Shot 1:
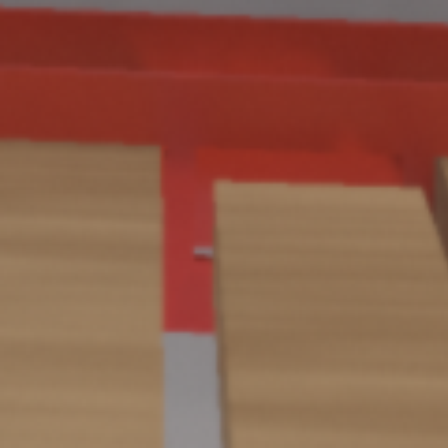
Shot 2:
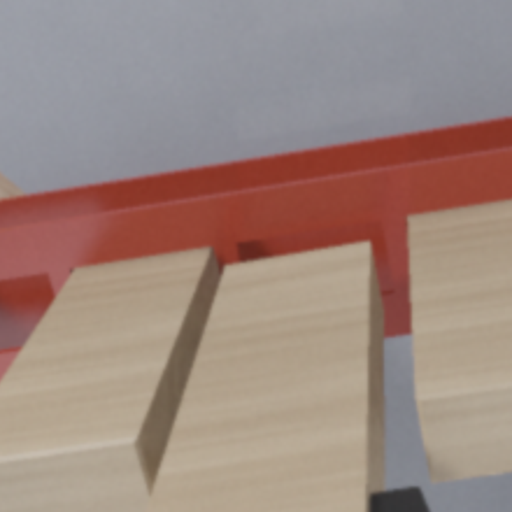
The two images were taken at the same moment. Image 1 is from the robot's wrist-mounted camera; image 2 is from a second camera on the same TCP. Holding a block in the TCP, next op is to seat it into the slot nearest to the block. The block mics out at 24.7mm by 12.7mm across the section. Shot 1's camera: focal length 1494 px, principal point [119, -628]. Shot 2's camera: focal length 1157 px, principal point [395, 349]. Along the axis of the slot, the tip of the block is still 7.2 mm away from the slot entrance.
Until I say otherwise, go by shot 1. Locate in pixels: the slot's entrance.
[298, 208]
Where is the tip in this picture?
[316, 237]
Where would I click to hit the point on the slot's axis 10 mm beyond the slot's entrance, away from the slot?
[307, 251]
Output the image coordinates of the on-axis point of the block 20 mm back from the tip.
[335, 335]
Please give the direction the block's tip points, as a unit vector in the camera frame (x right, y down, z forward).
[0.03, 0.05, 1.00]
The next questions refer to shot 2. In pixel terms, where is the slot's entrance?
[315, 268]
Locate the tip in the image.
[305, 287]
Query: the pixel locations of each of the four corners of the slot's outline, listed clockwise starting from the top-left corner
[235, 243], [381, 220], [394, 293], [252, 315]
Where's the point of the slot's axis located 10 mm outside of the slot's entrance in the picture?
[312, 290]
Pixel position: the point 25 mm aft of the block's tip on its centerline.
[296, 350]
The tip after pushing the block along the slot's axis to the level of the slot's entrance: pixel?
[308, 271]
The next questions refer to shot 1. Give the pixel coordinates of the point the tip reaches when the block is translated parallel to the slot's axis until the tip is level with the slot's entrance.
[310, 206]
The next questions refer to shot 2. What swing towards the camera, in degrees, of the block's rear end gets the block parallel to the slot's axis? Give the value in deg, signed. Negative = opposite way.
-0.2
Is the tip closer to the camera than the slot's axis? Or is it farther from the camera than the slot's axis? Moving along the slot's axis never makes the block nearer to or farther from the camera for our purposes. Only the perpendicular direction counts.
Farther
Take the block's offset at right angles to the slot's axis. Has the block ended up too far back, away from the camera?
Yes
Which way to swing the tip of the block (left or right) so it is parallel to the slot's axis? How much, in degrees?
0.5 degrees right
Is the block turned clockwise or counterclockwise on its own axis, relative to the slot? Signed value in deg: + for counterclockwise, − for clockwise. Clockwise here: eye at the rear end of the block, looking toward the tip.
+0.7
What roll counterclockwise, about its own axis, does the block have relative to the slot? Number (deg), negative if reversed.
+0.7
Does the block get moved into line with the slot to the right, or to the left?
right
